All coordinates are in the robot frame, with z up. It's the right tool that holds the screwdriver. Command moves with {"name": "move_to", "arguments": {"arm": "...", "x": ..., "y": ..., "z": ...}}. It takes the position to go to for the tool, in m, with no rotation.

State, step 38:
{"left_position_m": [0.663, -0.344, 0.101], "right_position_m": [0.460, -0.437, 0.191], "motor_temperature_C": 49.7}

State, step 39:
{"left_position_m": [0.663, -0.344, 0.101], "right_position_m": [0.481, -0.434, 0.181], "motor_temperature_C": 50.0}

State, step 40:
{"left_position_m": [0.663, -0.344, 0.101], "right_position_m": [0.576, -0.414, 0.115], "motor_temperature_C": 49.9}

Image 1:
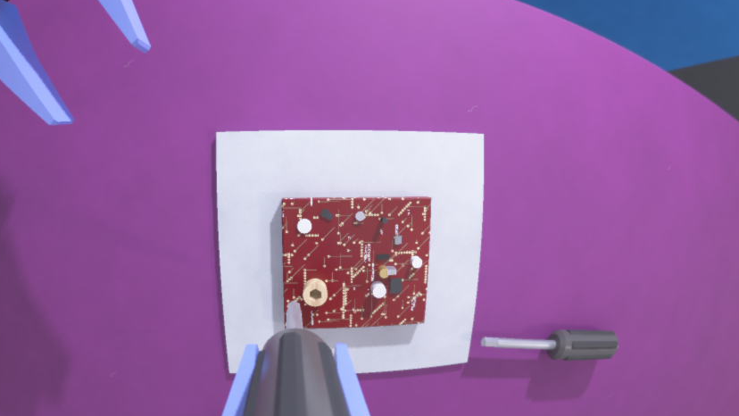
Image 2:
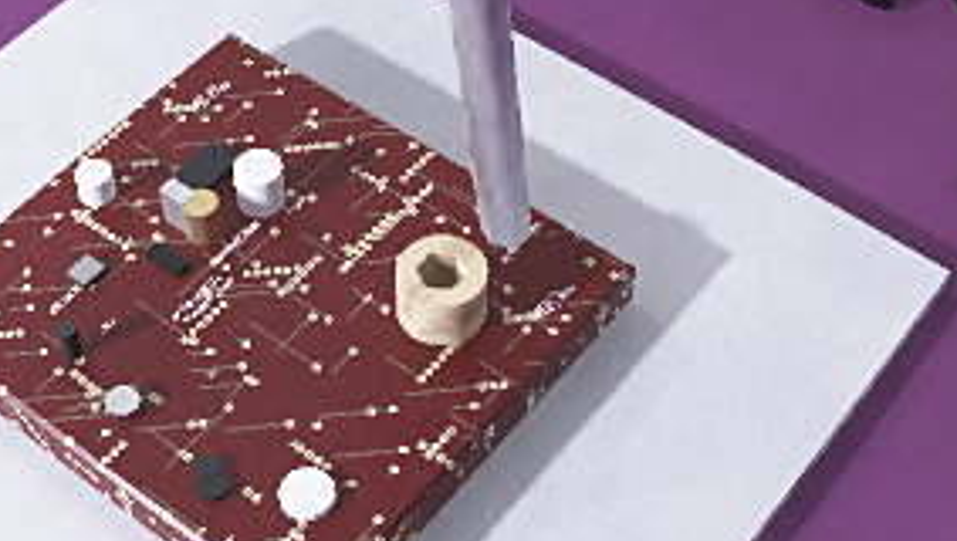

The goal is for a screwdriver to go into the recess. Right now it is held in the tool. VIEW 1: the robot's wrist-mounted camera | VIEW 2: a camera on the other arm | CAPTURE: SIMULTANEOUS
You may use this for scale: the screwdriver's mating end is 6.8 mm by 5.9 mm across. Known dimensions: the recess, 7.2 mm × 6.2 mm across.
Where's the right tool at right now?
[0.576, -0.414, 0.115]
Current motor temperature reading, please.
49.9 C
